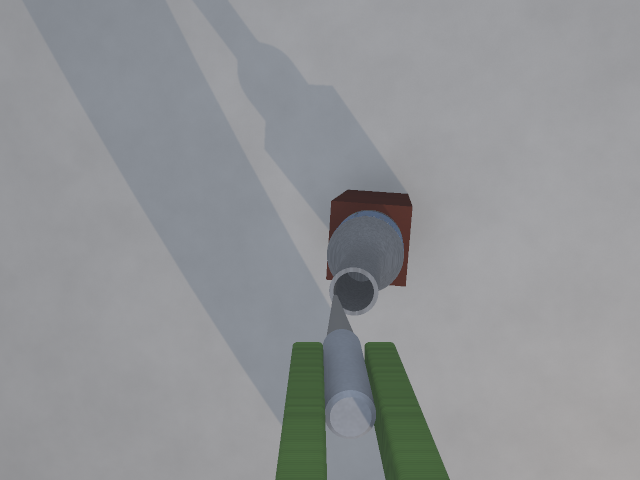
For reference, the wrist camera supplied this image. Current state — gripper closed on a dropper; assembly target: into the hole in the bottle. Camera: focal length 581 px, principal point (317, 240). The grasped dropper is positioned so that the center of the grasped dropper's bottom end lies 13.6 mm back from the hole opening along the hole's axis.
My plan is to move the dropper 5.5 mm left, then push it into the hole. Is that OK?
Not yet. That move goes the wrong way. Tilt the dropper's rear end 8° left, pivoting on its tip. Shift the dropper 5.5 mm right. Then push it straight in.
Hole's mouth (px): (353, 291)
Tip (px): (335, 297)
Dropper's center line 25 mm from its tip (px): (337, 316)
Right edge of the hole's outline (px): (373, 292)
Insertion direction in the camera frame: [0.13, -0.14, 0.98]
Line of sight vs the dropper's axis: 14°
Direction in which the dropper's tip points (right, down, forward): [0.00, -0.14, 0.99]
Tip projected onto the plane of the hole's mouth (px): (339, 288)
